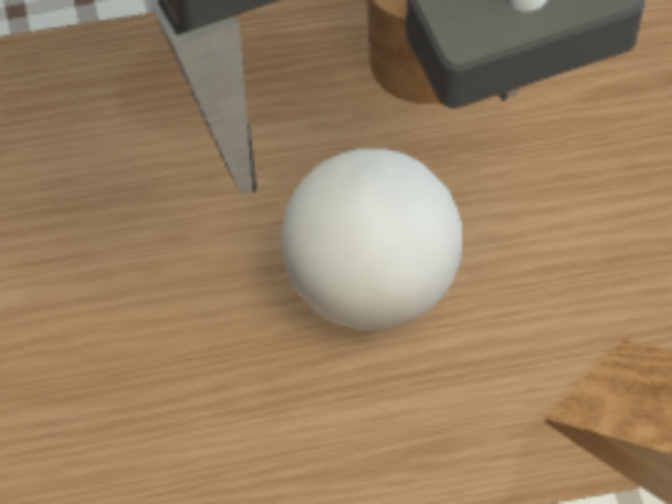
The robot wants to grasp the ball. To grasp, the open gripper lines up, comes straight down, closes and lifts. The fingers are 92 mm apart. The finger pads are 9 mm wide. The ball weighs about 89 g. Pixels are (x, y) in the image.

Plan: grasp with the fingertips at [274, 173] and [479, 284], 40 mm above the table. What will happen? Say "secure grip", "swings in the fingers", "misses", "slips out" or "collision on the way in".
secure grip
